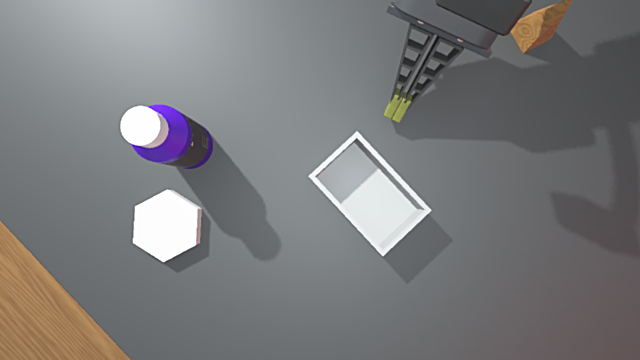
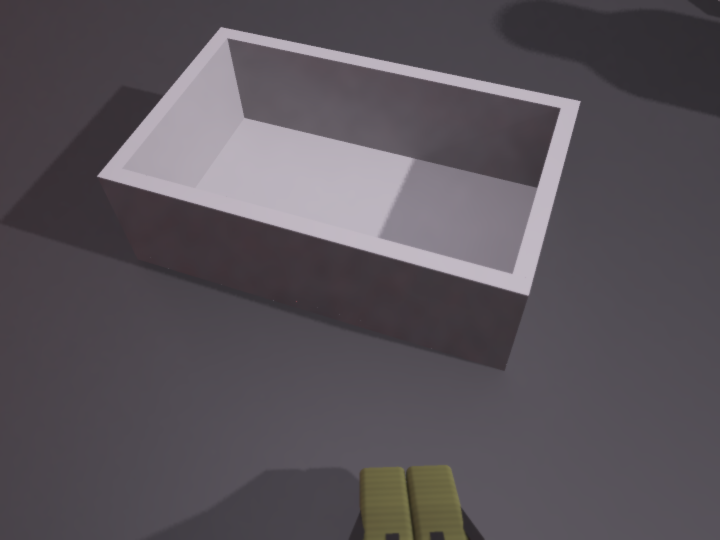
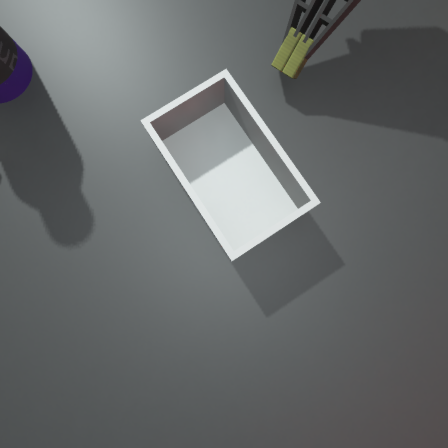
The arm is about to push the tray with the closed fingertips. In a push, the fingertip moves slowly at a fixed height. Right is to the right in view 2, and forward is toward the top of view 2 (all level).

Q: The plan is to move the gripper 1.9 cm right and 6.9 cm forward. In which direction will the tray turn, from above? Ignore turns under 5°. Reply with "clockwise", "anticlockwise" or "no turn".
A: anticlockwise
